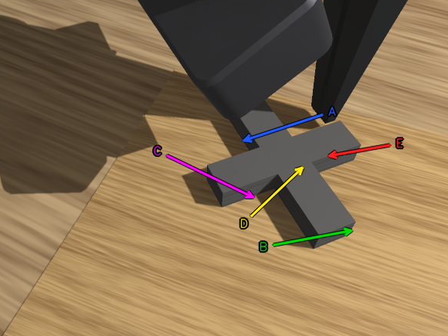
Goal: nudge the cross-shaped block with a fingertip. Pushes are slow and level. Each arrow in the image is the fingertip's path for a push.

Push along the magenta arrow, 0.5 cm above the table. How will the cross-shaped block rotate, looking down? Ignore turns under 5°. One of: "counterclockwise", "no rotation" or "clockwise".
counterclockwise
